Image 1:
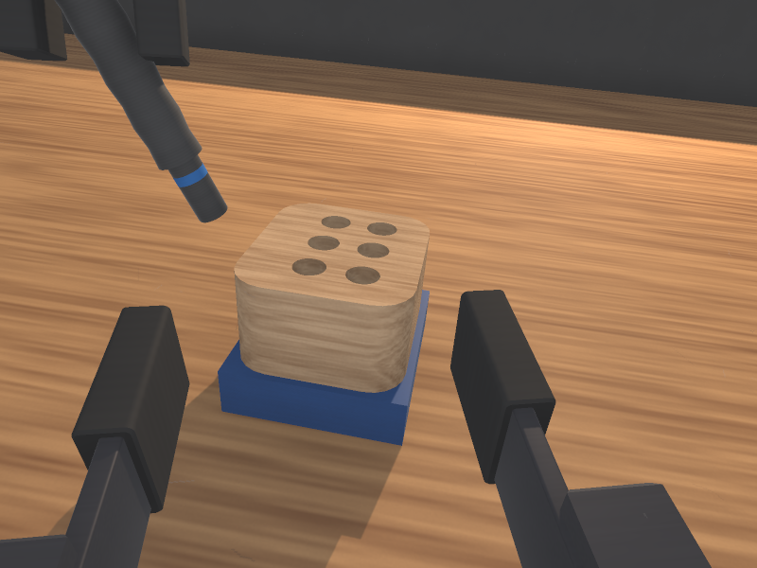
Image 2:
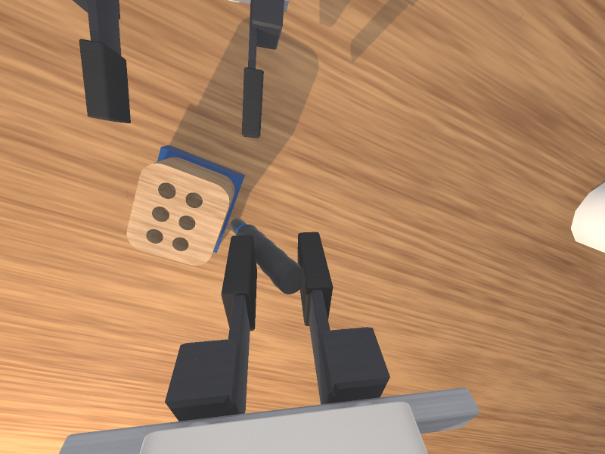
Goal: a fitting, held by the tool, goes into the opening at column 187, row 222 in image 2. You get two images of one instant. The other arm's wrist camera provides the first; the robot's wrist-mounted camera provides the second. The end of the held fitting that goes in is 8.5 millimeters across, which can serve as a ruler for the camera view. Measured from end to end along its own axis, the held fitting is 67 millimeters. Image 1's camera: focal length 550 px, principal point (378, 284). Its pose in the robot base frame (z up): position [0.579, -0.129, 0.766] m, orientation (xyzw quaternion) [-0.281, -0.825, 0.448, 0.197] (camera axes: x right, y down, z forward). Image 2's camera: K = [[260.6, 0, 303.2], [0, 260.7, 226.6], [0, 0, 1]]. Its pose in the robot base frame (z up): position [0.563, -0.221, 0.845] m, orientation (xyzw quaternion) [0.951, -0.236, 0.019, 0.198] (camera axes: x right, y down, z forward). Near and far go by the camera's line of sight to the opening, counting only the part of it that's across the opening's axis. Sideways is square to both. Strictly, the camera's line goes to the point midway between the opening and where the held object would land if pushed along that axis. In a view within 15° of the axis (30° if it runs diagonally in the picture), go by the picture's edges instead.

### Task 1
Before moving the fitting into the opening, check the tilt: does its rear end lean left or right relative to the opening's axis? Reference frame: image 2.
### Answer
Right
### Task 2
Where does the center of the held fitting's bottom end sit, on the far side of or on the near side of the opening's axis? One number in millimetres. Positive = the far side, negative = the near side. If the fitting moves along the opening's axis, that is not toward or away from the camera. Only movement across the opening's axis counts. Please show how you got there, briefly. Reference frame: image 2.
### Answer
Image 2: leading end at (236, 224), opening at (187, 222)
Image 1: leading end at (213, 214), opening at (323, 242)
Let g be the gap along the axis, d the offset away from image 2's camera, and s the offset to the right in image 2
s ≈ 25.2 mm
In image 2 it looks -14.6 mm out along the axis: 0.44 g + 0.89 d - 0.15 s = -14.6
In image 1 it looks 6.9 mm out along the axis: 0.89 g + 0.42 d + 0.18 s = 6.9
Solving: g = 10.9 mm, d = -17.6 mm
=> -17.6
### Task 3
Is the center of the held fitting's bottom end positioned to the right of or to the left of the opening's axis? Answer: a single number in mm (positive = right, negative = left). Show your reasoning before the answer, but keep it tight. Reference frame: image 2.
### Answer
Leading end at (236, 224), opening at (187, 222)
Gap along the axis ≈ 11.0 mm
Pushed straight in, it lands at (238, 218)
Its miss has a component of 43.3 px right
Scale that way ≈ 1.72 px/mm
Offset = 43.3 / 1.72 = 25.2 mm
=> 25.2
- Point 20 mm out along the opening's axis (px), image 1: (325, 179)
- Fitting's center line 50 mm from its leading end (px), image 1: (103, 27)
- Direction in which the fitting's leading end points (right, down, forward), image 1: [0.32, 0.76, 0.57]
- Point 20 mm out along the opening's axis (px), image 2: (176, 236)
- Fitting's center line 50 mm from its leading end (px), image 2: (273, 261)
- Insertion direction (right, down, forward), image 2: [-0.13, -0.37, 0.92]
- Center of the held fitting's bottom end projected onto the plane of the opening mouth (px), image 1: (217, 249)
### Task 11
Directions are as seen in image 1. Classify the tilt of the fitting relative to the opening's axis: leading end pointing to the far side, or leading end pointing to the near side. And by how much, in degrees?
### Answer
Far side, 1°
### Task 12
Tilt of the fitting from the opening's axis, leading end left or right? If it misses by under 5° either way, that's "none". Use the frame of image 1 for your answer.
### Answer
Right
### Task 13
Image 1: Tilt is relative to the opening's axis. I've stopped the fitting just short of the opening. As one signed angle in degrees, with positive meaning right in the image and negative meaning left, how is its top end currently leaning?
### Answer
-24°
